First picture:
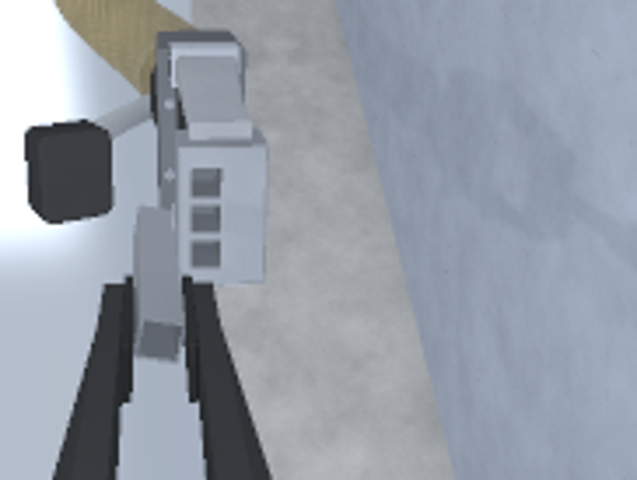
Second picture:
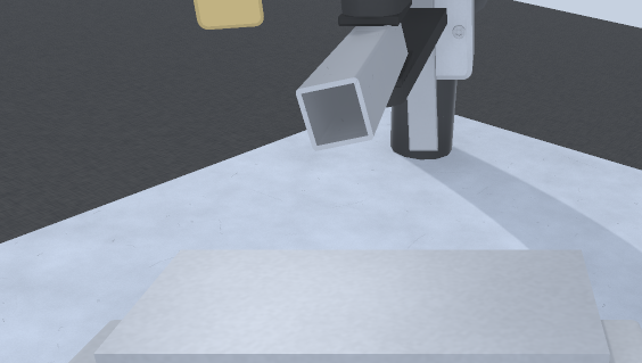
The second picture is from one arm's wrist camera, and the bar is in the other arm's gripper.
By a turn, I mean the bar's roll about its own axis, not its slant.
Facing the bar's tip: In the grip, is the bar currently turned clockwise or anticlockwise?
anticlockwise

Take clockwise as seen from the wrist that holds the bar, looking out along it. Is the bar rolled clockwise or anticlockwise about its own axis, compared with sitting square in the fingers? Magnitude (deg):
11 degrees clockwise

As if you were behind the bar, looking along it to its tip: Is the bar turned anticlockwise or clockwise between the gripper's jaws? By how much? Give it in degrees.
11 degrees clockwise

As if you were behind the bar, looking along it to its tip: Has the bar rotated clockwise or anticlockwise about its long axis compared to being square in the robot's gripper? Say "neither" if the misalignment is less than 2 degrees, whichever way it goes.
clockwise

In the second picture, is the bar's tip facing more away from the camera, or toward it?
toward
